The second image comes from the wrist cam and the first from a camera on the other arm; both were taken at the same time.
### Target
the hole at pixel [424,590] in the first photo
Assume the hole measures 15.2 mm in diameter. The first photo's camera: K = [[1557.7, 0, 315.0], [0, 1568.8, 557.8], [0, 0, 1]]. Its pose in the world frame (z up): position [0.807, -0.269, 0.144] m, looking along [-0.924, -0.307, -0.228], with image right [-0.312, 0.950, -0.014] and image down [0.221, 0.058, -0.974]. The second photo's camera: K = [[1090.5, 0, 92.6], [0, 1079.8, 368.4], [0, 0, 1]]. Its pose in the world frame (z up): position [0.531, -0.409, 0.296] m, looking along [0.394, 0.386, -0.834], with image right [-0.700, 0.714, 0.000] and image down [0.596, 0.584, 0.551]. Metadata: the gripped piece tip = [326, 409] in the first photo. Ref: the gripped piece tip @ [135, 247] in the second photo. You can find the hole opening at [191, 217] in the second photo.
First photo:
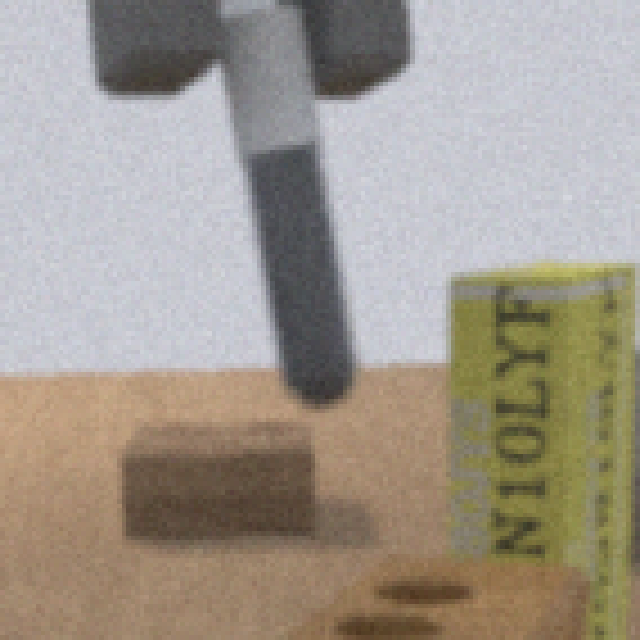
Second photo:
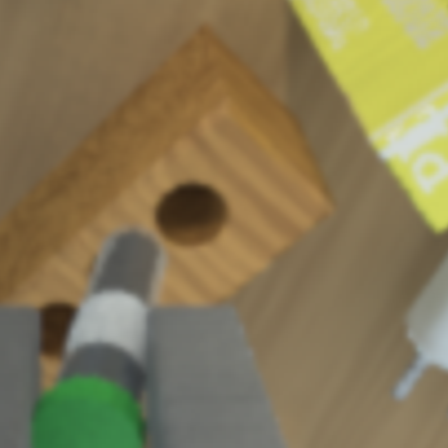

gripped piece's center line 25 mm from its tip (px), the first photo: [295, 236]
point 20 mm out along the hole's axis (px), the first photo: [424, 457]
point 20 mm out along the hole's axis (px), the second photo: [199, 261]
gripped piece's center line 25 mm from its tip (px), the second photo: [122, 298]
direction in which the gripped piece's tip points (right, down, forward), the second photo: [0.12, -0.44, 0.89]
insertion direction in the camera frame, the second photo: [0.00, -0.55, 0.83]
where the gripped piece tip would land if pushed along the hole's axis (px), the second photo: [131, 188]
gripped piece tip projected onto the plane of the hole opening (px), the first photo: [328, 591]

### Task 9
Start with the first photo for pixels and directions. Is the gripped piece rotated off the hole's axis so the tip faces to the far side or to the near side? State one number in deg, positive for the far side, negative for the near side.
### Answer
-3

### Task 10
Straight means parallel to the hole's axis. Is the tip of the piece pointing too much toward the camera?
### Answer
Yes

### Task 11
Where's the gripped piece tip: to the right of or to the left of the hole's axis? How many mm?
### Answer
14.4 mm left

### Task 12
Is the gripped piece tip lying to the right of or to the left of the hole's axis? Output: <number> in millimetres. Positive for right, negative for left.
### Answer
-14.4

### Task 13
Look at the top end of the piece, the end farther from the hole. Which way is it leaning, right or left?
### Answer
Left

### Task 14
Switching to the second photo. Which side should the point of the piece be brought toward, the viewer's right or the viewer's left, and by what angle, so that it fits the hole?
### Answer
The viewer's left, 6°
